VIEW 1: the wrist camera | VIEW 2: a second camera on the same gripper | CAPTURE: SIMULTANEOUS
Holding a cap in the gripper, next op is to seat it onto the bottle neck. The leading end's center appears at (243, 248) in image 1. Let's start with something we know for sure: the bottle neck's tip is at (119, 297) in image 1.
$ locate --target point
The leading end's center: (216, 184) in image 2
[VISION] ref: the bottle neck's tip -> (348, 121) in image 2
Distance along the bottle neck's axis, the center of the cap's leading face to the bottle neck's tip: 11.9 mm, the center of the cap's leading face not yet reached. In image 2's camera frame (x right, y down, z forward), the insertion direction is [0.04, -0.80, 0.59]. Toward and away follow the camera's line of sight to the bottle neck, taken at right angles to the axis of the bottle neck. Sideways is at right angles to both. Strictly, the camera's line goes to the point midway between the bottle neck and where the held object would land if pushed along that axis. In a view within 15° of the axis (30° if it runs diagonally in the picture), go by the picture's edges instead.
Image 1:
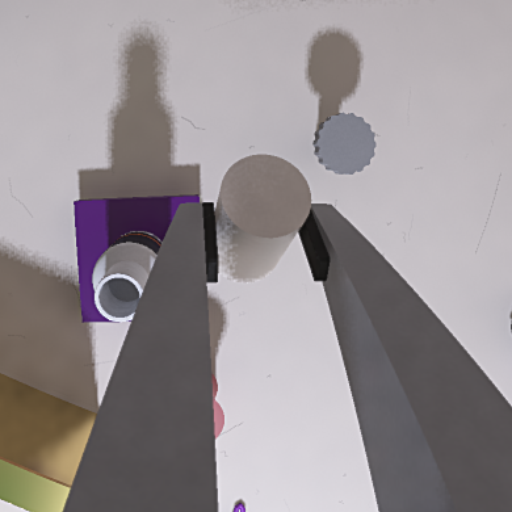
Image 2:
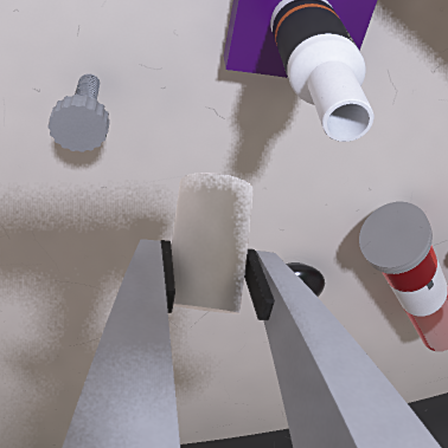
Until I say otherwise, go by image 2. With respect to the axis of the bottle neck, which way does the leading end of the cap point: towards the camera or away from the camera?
towards
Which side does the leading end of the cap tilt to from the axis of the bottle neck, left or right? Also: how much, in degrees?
right, 16°
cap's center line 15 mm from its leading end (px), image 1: (255, 221)
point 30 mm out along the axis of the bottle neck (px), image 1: (99, 336)
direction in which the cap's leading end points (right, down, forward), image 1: [-0.05, 0.40, 0.92]
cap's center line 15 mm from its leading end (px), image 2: (208, 253)
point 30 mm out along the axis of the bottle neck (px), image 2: (385, 222)
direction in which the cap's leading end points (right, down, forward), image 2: [0.14, -0.98, 0.14]
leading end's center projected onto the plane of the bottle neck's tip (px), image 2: (213, 148)
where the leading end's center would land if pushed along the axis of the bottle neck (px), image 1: (238, 240)
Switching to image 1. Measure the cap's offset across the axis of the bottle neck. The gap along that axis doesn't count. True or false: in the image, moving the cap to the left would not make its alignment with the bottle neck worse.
True
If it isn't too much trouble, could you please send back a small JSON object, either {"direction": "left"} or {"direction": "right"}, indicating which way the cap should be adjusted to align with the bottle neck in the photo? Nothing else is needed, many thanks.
{"direction": "left"}
